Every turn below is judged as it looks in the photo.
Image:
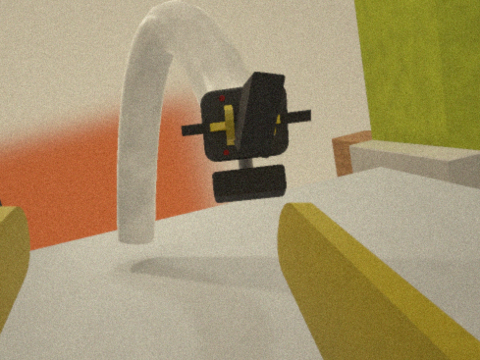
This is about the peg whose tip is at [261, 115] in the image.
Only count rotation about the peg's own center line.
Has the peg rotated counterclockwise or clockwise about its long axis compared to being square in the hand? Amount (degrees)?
14 degrees clockwise

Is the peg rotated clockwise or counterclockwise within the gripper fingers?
clockwise
